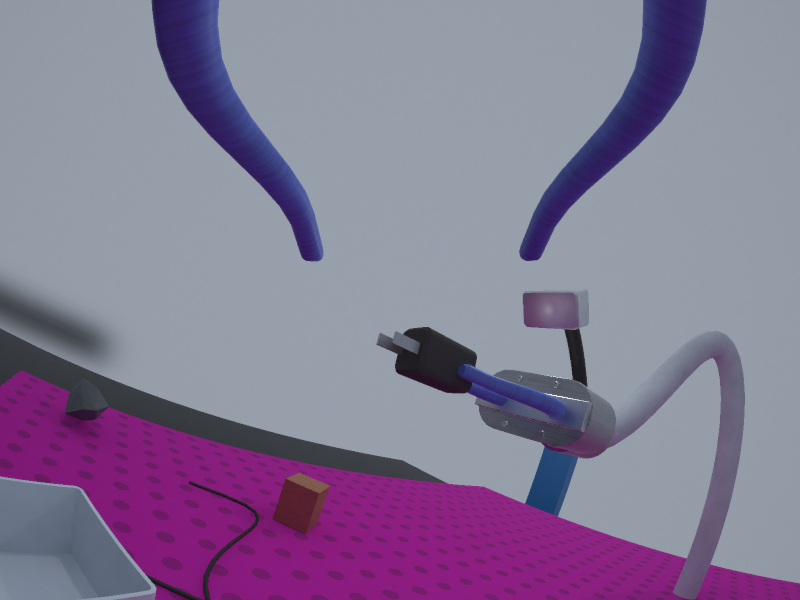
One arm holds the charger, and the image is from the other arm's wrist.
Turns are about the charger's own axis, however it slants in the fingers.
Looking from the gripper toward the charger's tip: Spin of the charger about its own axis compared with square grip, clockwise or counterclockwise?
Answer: clockwise
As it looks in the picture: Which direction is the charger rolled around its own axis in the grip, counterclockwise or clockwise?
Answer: counterclockwise
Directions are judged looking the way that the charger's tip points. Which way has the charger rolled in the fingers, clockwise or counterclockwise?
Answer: clockwise
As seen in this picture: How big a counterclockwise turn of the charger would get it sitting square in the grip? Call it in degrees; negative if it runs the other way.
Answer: -9
